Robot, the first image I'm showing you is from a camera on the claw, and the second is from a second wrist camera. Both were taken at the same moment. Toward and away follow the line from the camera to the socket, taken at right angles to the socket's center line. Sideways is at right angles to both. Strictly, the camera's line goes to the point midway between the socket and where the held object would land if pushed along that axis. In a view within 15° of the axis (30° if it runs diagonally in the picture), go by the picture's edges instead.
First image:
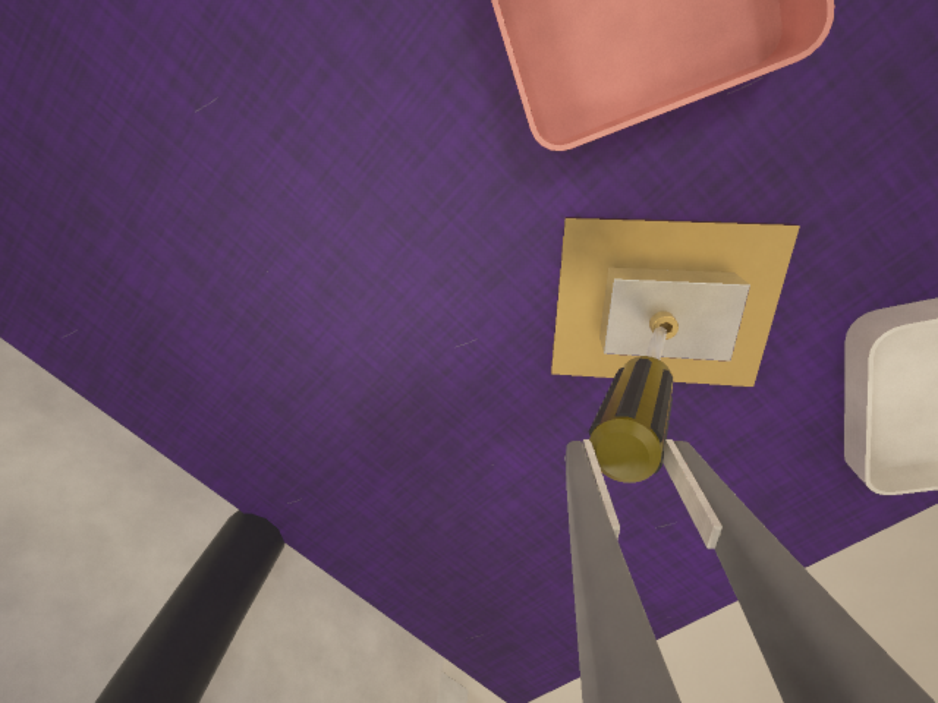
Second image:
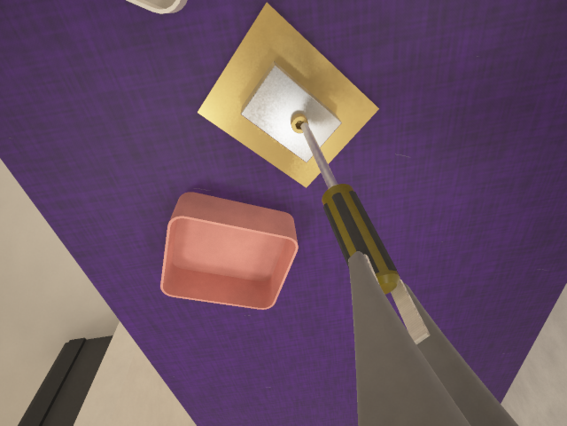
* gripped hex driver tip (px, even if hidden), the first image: (660, 332)
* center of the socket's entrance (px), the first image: (665, 328)
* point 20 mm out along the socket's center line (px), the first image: (674, 343)
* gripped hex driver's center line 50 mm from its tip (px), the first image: (652, 359)
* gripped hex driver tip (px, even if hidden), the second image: (304, 125)
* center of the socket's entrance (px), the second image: (300, 125)
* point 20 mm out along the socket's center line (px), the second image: (303, 133)
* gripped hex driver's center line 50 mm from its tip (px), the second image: (323, 166)
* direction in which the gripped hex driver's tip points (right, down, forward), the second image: [-0.23, -0.75, 0.62]
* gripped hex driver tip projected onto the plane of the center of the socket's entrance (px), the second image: (304, 125)
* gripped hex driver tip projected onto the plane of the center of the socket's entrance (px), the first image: (659, 331)

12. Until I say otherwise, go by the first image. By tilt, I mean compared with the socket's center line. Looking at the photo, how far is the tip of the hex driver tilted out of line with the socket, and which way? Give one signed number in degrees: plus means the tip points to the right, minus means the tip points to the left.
10°

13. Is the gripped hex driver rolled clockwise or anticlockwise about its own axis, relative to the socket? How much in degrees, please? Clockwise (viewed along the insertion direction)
Can't tell exactly from this view: somewhere between 11° clockwise and 17° anticlockwise. I'd look again from closer, or from another side.

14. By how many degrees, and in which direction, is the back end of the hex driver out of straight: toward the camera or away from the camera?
15°, toward the camera

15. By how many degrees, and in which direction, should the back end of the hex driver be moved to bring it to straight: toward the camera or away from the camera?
15°, away from the camera

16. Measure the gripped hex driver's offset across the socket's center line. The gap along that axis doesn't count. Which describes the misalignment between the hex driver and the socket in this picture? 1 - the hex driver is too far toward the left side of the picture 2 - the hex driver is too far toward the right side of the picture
1

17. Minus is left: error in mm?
-3 mm

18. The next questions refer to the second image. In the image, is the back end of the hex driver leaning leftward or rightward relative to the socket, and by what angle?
Rightward, 3°

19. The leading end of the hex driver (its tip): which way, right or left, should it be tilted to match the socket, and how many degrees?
Right, 3°
